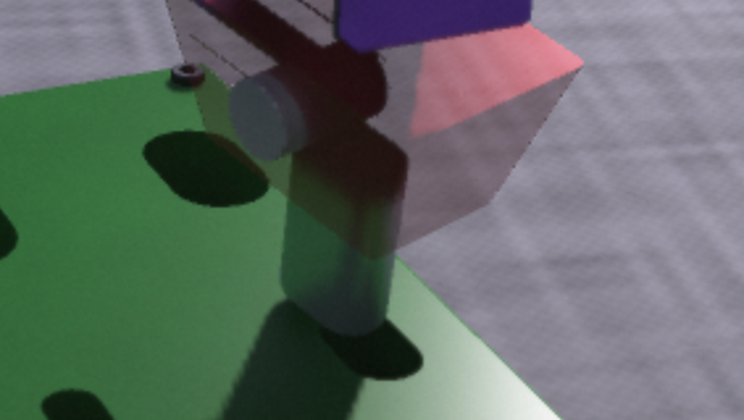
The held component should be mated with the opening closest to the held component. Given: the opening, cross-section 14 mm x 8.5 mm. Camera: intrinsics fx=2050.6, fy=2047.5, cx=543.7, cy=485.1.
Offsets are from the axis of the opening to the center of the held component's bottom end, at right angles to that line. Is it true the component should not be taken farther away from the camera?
Yes
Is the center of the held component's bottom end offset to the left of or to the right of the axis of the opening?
left
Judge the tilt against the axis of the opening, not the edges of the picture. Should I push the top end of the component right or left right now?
Left
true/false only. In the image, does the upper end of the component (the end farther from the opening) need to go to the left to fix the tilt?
true
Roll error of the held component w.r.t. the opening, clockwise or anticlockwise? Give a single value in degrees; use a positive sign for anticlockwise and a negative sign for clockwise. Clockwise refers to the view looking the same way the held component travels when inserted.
16
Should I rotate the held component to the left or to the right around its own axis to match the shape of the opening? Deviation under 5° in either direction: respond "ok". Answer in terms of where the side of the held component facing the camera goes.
left
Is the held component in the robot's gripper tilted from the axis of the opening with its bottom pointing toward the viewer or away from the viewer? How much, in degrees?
8° away
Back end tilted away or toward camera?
toward
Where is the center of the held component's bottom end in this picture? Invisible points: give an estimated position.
(332, 299)
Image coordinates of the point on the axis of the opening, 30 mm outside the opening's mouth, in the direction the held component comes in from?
(386, 87)
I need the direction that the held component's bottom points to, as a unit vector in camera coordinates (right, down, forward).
[-0.17, 0.70, 0.69]
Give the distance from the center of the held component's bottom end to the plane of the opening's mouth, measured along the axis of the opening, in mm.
1.1
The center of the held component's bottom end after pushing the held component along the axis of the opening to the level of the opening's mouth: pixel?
(332, 308)
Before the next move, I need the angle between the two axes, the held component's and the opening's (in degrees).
9
